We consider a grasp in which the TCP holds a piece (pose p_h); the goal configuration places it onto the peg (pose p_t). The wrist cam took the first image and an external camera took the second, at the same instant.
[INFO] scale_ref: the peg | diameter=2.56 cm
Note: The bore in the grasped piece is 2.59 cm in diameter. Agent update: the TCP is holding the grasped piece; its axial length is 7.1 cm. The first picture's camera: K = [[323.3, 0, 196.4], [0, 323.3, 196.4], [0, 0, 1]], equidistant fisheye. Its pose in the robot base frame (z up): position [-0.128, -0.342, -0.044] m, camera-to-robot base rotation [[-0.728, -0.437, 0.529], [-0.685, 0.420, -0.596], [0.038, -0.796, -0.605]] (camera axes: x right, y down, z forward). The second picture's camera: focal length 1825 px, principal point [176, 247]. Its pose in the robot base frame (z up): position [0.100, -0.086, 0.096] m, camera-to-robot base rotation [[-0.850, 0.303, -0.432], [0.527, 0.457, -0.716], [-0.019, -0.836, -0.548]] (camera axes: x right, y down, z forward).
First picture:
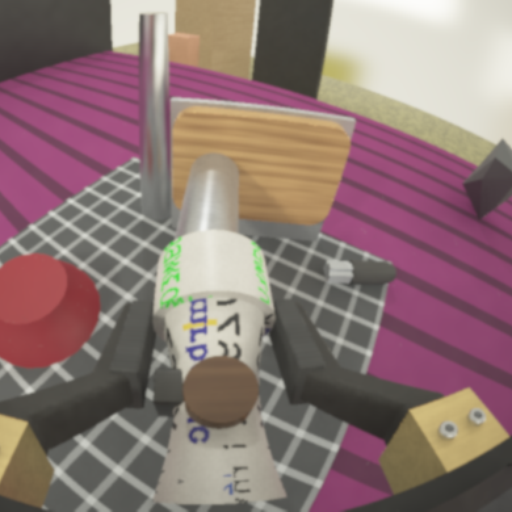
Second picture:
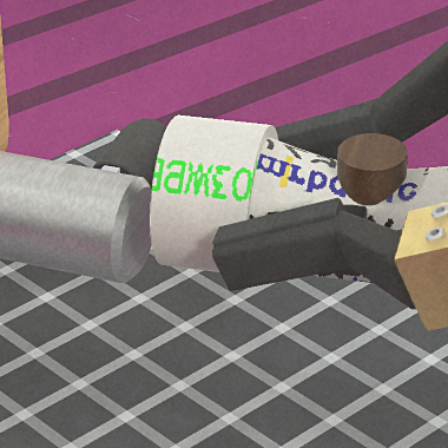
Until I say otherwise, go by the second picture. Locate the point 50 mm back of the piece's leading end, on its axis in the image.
[382, 215]
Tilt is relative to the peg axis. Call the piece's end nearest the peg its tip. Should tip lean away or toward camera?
away
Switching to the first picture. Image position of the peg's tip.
[202, 272]
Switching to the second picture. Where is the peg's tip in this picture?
[139, 231]
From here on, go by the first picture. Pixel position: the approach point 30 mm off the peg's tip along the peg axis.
[192, 344]
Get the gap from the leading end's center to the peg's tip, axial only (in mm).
7 mm
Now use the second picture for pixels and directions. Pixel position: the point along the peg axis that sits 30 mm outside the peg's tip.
[259, 255]
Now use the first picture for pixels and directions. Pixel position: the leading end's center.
[211, 268]
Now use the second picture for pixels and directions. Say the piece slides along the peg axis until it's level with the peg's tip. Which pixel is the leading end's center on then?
[143, 185]
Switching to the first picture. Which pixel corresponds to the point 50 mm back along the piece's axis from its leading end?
[217, 419]
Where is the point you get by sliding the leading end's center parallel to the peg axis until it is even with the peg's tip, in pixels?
[213, 253]
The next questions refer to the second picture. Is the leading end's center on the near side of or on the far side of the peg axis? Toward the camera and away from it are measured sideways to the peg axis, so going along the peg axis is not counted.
near side
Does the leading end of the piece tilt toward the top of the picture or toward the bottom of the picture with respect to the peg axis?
down
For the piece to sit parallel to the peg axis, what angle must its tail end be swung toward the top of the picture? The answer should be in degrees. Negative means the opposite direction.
-3.8
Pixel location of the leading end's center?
[170, 190]
